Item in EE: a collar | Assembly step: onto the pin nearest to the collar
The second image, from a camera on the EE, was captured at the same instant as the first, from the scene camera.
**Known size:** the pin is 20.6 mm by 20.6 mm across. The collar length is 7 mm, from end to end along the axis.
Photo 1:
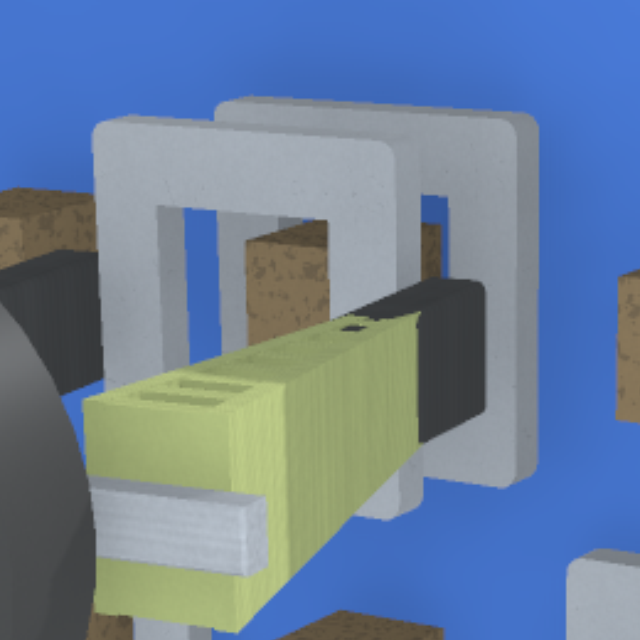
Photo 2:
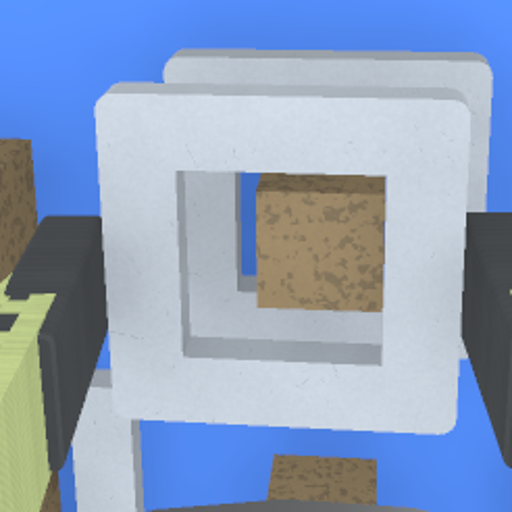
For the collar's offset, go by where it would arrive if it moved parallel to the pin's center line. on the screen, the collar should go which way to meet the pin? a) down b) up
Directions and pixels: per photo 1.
a

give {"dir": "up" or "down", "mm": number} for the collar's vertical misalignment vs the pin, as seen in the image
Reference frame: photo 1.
{"dir": "up", "mm": 2.0}

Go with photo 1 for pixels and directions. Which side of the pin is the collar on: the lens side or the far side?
the far side
